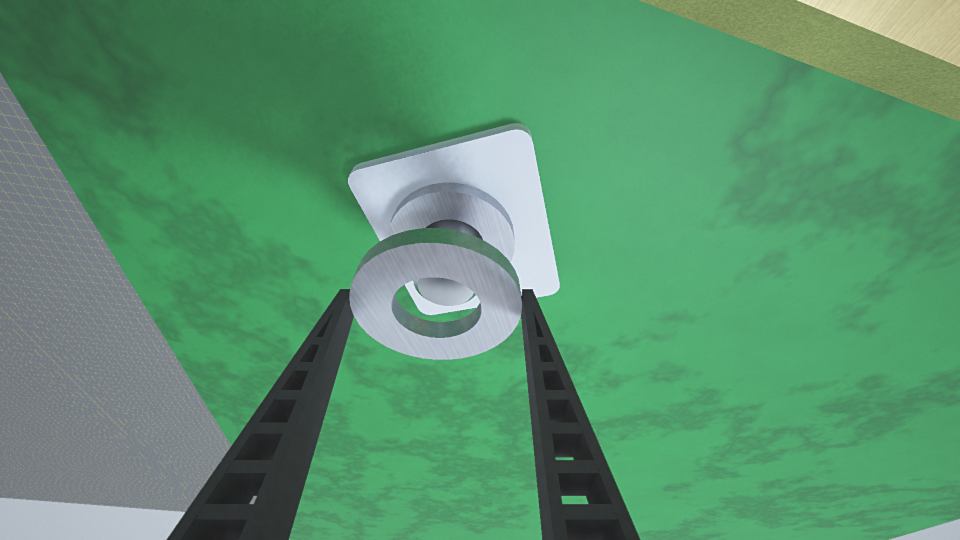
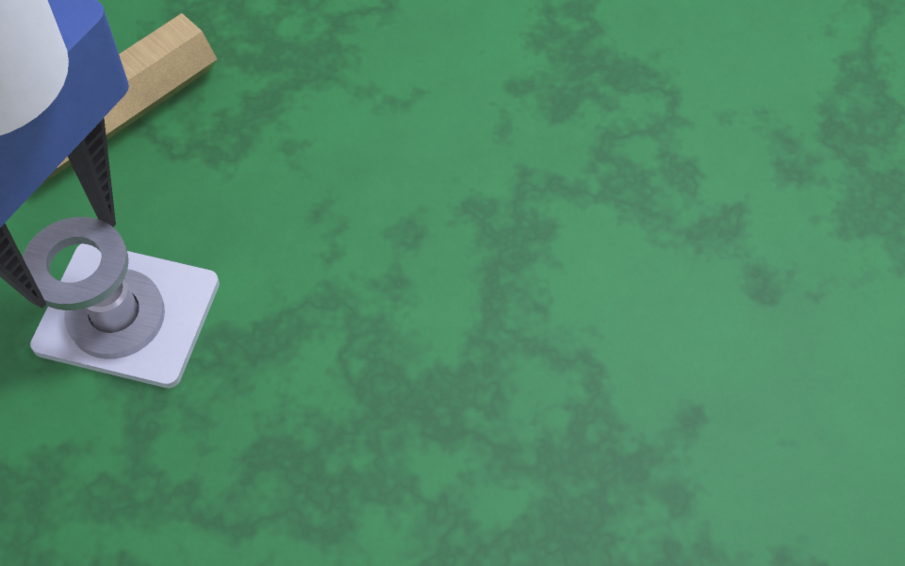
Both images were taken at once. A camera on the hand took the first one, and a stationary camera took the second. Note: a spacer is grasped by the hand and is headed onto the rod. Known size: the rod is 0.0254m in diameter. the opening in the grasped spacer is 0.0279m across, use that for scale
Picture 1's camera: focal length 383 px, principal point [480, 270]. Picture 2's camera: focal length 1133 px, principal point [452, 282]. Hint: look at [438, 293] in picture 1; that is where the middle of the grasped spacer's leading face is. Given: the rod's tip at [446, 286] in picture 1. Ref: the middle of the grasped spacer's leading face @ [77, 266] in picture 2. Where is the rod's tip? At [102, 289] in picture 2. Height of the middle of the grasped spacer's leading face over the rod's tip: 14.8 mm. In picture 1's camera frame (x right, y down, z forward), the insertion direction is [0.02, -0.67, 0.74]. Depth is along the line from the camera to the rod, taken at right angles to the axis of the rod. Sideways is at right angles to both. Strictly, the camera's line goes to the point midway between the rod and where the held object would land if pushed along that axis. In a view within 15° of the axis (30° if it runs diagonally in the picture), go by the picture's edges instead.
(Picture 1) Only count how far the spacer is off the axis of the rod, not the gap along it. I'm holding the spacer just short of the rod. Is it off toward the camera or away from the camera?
It's off toward the camera.
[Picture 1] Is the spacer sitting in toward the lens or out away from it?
in
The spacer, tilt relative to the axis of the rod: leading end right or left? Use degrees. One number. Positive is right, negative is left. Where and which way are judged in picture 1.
-1
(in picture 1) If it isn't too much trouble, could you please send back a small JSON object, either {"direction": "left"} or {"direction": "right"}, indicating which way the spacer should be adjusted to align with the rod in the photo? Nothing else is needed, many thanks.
{"direction": "right"}
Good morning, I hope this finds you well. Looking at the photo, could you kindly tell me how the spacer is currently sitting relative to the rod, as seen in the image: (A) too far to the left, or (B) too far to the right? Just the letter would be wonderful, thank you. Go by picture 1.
A
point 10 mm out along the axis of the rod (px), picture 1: [443, 306]
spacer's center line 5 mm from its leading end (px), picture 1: [437, 305]
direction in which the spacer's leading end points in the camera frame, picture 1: [0.00, -0.67, 0.74]
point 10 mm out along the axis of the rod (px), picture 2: [97, 279]
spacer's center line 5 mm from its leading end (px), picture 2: [74, 261]
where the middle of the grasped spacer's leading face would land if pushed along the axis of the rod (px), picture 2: [84, 280]
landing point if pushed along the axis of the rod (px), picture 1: [442, 263]
